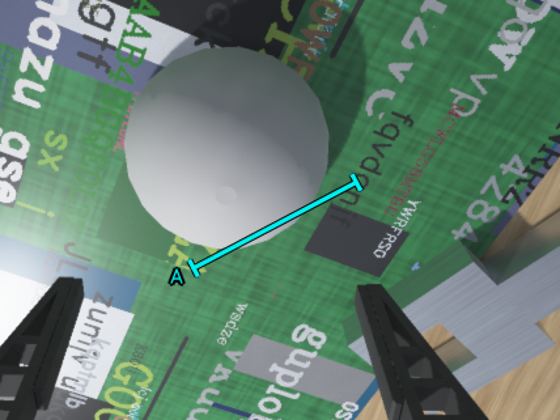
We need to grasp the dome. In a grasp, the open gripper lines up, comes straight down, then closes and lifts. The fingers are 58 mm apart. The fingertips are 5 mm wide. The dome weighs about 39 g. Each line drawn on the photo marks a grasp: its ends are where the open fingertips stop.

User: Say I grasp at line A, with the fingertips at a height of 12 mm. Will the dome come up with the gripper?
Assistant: No.
